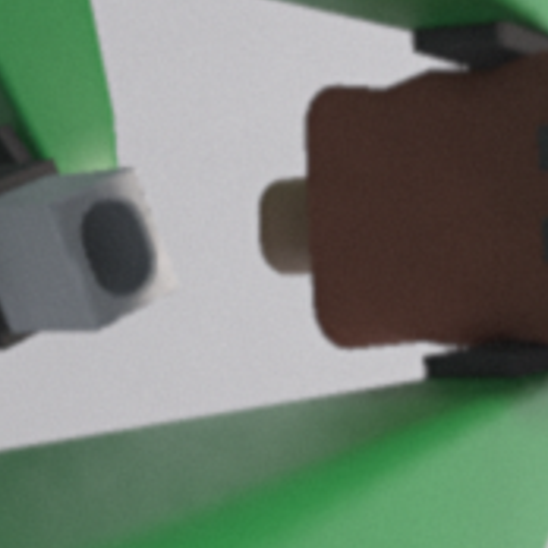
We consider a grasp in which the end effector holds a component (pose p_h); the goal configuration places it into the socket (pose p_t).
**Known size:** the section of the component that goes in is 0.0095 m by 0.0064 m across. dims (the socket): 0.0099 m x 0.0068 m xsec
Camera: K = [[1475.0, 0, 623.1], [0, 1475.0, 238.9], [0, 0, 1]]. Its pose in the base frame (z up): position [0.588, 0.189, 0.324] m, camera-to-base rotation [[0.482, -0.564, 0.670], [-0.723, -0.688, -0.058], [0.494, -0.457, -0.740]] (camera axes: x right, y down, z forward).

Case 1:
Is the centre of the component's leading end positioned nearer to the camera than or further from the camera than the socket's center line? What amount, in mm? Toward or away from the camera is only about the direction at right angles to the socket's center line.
9.0 mm further
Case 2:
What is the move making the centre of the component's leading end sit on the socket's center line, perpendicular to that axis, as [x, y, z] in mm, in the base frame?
[-8.2, 3.2, 2.0]
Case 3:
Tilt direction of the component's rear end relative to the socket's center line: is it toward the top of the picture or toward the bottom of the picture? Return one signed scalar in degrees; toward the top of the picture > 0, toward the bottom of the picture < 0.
1
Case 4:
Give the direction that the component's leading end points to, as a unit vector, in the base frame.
[-0.05, 0.52, -0.85]
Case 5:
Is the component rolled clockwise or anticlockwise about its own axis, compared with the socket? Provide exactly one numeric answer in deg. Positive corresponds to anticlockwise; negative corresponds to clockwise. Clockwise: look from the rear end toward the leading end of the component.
-22
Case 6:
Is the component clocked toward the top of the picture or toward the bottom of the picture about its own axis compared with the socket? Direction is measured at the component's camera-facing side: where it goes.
up
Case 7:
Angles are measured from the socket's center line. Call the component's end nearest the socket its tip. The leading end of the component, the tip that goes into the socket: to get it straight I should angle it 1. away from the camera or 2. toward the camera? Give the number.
1
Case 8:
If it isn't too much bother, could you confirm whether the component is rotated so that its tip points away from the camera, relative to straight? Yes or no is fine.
No
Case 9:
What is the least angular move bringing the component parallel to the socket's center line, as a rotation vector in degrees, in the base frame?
[0, -2, -1]
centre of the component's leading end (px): x=282, y=227
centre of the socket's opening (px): x=119, y=247
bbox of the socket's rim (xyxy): [82, 199, 154, 296]
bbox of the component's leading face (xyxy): [257, 181, 306, 273]
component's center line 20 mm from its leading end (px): x=436, y=213
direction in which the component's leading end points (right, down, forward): [-0.82, 0.06, 0.57]
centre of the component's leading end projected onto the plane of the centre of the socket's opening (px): x=194, y=232
